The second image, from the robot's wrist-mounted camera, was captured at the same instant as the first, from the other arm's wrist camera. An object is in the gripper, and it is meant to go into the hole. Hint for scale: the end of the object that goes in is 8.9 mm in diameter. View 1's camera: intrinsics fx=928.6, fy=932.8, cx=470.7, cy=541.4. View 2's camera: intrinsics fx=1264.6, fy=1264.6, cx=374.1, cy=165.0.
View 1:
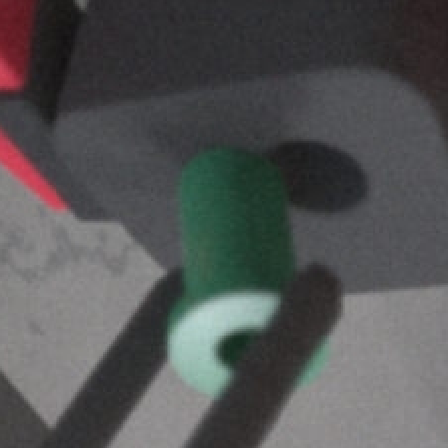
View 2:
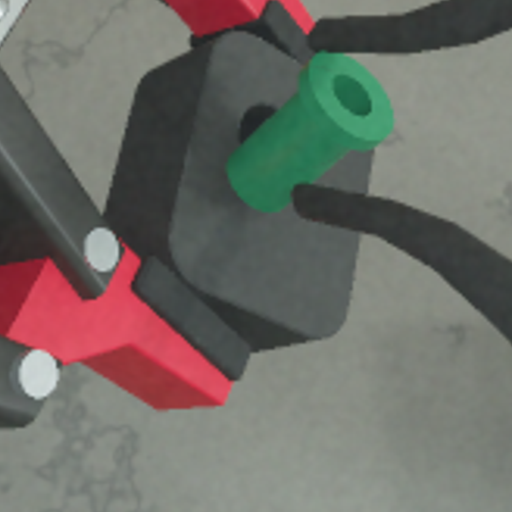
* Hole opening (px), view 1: (314, 180)
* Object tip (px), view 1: (233, 192)
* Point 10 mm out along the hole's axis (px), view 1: (299, 281)
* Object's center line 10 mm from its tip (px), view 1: (243, 276)
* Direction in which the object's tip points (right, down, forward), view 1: [-0.20, -0.86, 0.47]
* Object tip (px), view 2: (258, 180)
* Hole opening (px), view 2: (270, 140)
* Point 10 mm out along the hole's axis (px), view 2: (325, 119)
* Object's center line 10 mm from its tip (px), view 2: (308, 134)
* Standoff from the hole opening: 2 mm
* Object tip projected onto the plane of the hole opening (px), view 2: (249, 183)
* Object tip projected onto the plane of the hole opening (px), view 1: (236, 176)
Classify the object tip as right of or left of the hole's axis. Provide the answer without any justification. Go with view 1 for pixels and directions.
Left
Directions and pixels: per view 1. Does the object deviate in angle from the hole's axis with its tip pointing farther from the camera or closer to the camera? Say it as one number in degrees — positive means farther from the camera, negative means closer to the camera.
15
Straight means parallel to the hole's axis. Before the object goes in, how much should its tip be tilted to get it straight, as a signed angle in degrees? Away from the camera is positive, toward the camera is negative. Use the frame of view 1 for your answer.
-15°
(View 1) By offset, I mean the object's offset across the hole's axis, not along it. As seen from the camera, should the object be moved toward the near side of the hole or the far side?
near
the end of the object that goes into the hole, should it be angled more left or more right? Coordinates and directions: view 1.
right
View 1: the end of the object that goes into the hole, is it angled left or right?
left
